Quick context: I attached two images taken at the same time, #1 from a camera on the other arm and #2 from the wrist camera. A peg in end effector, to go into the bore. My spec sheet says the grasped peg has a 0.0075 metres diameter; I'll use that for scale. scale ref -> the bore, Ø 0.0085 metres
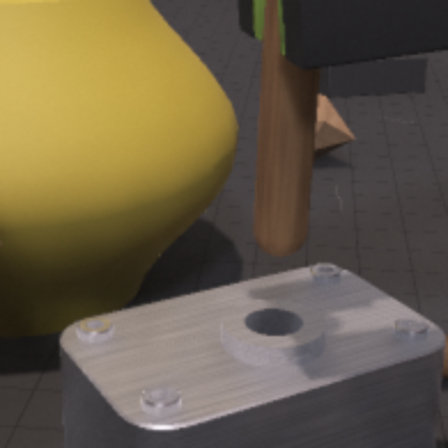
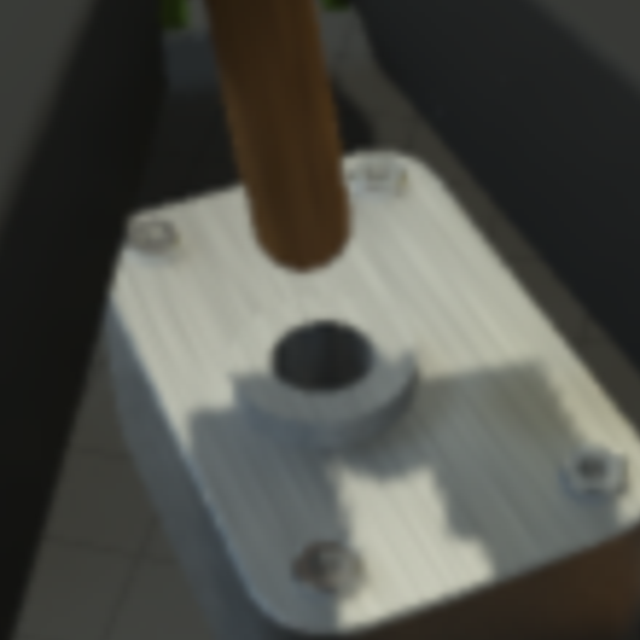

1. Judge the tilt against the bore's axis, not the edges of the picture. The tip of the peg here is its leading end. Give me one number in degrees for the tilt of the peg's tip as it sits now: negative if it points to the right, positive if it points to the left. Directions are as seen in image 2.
-6°

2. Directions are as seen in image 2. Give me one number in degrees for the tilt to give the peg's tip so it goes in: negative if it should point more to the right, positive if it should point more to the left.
+6°

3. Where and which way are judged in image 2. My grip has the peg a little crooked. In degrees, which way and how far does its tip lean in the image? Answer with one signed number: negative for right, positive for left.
-6°
